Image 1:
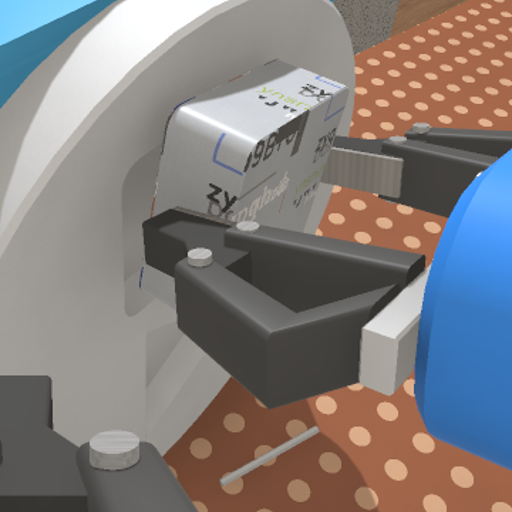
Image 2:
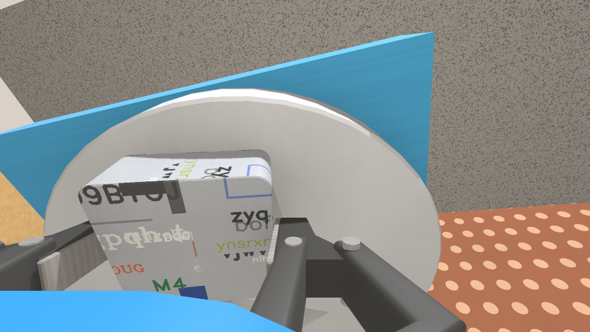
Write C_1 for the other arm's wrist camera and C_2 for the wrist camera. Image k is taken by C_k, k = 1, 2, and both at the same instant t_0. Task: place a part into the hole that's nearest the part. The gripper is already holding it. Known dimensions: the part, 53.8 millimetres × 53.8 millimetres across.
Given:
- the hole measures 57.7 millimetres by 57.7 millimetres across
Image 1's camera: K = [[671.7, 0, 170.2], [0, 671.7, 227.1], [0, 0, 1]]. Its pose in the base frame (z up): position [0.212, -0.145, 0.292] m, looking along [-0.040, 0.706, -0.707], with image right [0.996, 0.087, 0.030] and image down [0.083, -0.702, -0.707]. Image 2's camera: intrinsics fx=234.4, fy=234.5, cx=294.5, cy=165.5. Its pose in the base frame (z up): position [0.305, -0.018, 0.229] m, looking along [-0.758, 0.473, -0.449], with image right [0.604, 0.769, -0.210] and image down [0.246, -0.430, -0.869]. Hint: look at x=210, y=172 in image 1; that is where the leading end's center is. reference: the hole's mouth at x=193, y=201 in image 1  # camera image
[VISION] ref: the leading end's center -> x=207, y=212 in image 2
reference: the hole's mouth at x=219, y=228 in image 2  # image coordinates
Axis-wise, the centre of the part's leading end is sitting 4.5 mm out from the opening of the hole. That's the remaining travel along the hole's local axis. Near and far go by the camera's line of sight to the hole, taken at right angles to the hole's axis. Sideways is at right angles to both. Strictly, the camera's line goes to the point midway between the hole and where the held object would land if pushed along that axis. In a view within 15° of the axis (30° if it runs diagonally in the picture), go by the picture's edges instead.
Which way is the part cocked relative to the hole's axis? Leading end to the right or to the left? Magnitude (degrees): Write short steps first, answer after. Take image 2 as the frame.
Leading end at x=207, y=212
20 mm back along its center line: x=194, y=248
If it were straight, that would be at x=190, y=249
The difference has a component of 3.4 px to the right
At about 3.11 px/mm, that's 3.4 / 3.11 = 1.1 mm
Its rear end leans asin(1.1 / 20) = 3° that way, so its leading end points to the left
So: Left, 3 degrees
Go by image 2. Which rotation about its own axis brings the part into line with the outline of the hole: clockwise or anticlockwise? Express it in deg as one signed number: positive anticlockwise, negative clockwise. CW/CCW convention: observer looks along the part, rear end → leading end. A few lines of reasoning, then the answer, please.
Across its leading end, its midline runs from x=138, y=216 to x=273, y=207
Matched to the hole, that would run from x=144, y=227 to x=271, y=196
So it's rolled about 12° clockwise
So: 12
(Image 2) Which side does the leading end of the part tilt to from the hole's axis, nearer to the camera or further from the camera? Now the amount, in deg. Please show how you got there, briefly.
Leading end at x=207, y=212
20 mm back along its center line: x=194, y=248
If it were straight, that would be at x=190, y=249
The difference has a component of 1.7 px nearer to the camera
At about 2.16 px/mm, that's 1.7 / 2.16 = 0.8 mm
Its rear end leans asin(0.8 / 20) = 2° that way, so its leading end points further from the camera
So: Further, 2 degrees
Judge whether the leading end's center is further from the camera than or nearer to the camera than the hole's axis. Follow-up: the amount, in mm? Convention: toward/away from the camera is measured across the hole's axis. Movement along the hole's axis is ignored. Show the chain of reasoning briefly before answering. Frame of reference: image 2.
Image 2: leading end at x=207, y=212, hole at x=219, y=228
Image 1: leading end at x=210, y=172, hole at x=193, y=201
Let g be the gap along the axis, d the offset away from image 2's camera, and s the offset to the right in image 2
s ≈ -7.3 mm
In image 2 it looks -4.7 mm out along the axis: 0.69 g + 0.73 d + 0.03 s = -4.7
In image 1 it looks -8.7 mm across the axis (down is positive): 0.98 d - 0.2 s = -8.7
Solving: g = 4.5 mm, d = -10.4 mm
So: Nearer, 10.4 mm
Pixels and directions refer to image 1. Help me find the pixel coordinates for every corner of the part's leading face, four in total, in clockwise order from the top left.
x=167, y=107, x=282, y=55, x=239, y=216, x=135, y=295
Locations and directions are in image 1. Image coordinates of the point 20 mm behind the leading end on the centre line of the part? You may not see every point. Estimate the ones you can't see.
x=275, y=204
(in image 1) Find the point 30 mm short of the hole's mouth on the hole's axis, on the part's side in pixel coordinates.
x=282, y=253
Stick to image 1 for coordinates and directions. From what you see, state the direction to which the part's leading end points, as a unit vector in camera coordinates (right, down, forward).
[-0.80, -0.44, 0.40]
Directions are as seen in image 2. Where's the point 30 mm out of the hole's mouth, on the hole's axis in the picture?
x=198, y=288
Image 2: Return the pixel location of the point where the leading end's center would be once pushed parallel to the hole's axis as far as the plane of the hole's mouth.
x=210, y=205
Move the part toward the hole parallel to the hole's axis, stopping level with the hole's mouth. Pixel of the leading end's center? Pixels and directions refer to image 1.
x=197, y=165
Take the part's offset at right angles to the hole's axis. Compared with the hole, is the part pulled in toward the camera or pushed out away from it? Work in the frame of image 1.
Pulled in
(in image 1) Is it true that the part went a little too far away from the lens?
No
